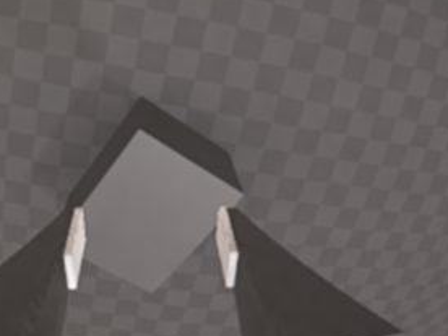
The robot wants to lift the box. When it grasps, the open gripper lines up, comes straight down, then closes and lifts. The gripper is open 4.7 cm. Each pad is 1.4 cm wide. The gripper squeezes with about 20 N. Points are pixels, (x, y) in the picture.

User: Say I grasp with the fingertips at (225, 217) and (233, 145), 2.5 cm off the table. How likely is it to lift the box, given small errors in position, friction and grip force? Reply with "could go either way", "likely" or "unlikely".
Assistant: unlikely
